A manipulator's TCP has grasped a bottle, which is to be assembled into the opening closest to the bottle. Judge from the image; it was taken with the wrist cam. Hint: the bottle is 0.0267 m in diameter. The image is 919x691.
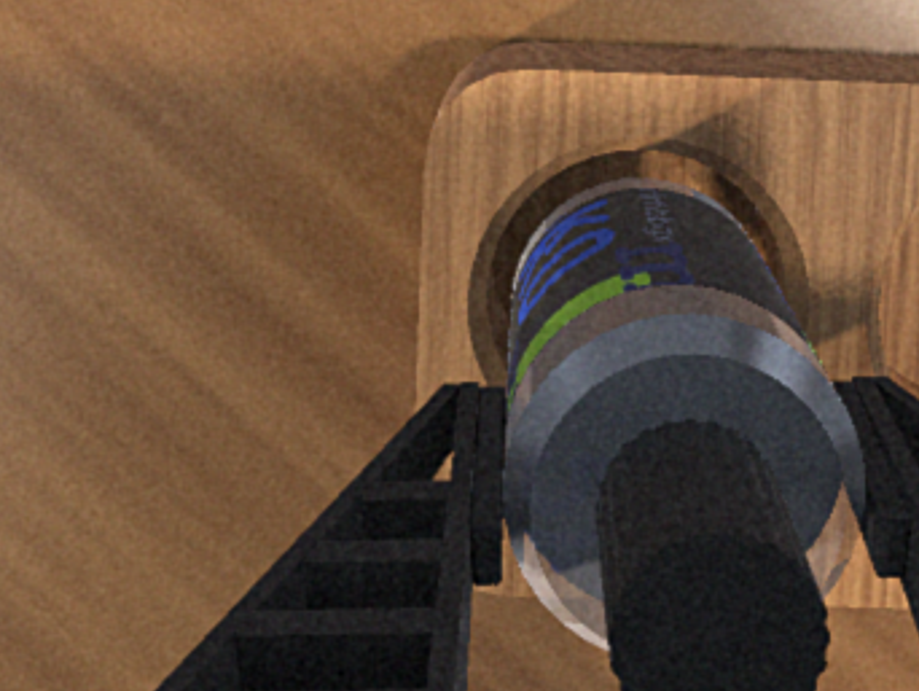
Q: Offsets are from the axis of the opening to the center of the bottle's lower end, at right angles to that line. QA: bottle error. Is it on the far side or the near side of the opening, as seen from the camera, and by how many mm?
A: Near side, 1 mm
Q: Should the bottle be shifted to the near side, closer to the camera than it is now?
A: No
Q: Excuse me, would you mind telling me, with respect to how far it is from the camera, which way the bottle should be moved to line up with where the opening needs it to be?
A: Farther from the camera
